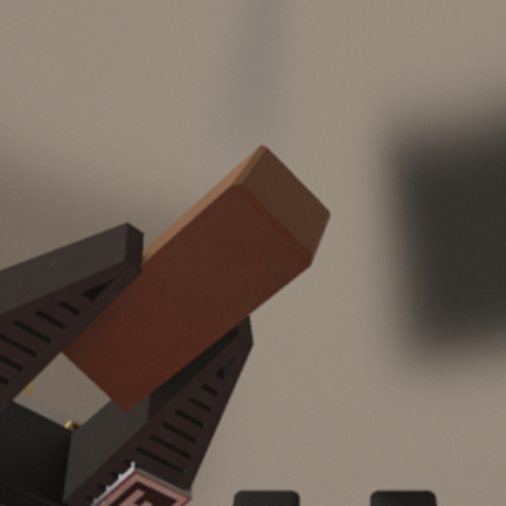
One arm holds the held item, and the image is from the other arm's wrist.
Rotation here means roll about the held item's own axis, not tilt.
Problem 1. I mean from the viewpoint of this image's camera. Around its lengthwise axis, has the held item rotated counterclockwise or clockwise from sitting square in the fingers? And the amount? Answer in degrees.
20 degrees clockwise
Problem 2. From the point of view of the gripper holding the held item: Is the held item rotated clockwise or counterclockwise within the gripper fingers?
Counterclockwise
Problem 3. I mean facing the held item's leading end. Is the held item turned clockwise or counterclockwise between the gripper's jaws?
Clockwise
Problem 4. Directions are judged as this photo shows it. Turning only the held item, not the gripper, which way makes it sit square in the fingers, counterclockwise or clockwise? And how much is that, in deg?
20 degrees counterclockwise
